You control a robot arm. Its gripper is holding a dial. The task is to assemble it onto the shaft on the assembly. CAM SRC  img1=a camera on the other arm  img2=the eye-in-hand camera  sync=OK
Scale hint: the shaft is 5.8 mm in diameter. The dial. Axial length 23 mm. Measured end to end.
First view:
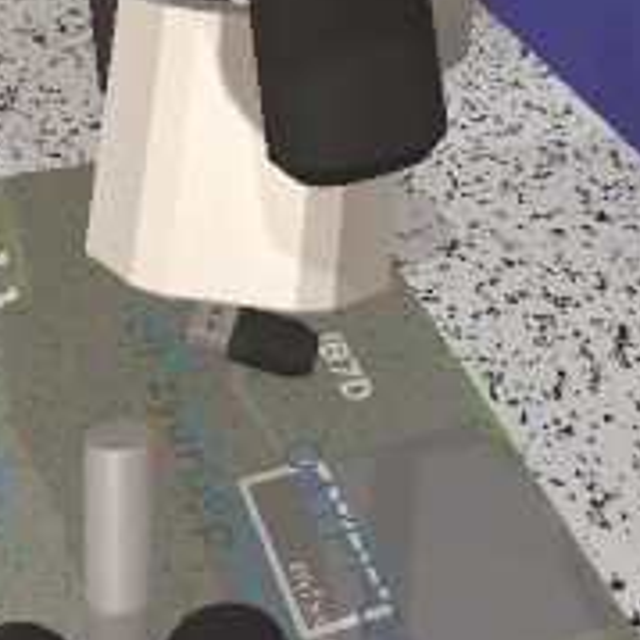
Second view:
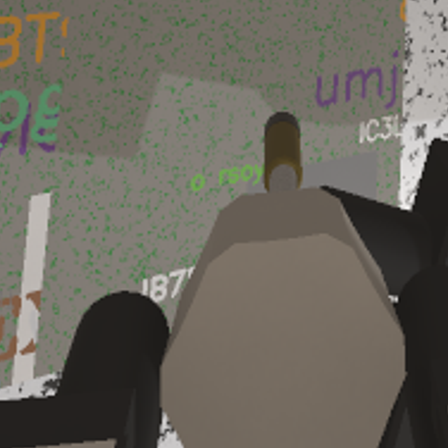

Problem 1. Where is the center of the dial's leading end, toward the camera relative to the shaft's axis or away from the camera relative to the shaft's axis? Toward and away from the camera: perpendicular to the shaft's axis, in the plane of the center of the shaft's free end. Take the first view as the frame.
away
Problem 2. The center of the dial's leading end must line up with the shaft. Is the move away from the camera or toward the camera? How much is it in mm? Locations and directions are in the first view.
toward, 5.1 mm
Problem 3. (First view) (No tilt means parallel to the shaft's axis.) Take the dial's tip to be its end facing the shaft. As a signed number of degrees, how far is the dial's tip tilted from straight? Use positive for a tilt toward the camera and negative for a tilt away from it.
+3°
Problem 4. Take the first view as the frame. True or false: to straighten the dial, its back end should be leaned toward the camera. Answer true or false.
true
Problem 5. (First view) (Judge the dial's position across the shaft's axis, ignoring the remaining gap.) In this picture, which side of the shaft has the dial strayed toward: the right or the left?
It has strayed toward the right.
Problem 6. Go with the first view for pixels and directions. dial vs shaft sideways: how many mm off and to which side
10.5 mm, right
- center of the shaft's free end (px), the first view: (119, 435)
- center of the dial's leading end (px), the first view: (236, 268)
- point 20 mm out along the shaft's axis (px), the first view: (117, 189)
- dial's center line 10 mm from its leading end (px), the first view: (249, 153)
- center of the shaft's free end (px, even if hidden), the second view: (287, 342)
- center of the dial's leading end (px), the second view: (282, 296)
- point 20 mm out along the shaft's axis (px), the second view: (289, 436)
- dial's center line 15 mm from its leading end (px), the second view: (284, 341)
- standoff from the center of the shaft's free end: 11.4 mm
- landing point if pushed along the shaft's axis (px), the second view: (281, 255)
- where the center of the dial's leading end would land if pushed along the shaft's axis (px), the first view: (239, 403)
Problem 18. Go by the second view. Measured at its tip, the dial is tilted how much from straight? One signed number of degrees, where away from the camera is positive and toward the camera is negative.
+9°
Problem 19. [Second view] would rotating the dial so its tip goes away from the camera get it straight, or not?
no
